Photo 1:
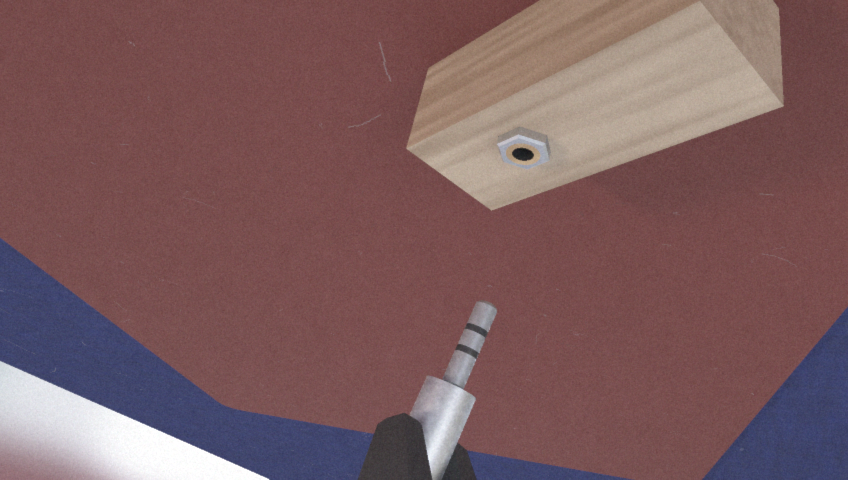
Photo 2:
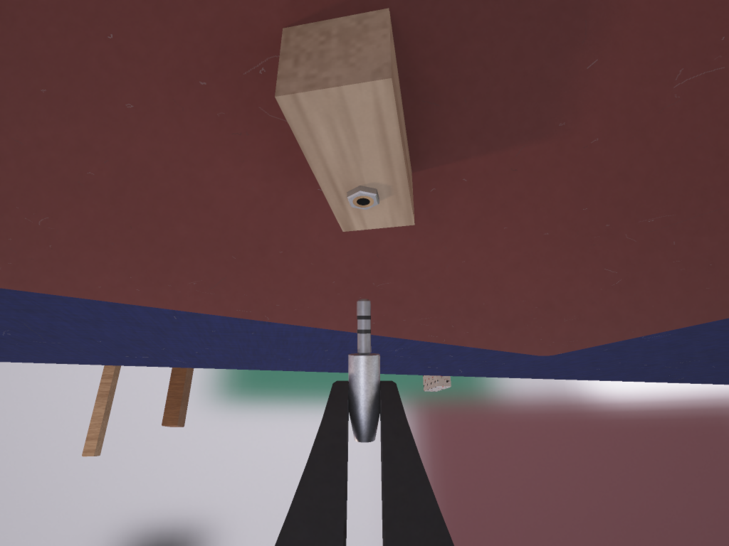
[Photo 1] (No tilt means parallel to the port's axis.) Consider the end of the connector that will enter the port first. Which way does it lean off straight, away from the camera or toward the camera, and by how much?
Toward the camera, 10°
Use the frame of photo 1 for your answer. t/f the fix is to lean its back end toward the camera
true
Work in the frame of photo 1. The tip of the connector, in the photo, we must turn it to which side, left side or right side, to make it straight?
left
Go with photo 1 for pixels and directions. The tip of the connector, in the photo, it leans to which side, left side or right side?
right
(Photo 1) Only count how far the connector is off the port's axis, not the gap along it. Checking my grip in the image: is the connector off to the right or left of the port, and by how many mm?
Left, 1 mm
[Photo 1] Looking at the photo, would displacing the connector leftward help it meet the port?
No
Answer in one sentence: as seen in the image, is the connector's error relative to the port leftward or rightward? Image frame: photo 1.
Its error is leftward.
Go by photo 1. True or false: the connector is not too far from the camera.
False
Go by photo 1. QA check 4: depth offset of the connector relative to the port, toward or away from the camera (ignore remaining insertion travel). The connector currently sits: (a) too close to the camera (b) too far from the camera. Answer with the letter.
b
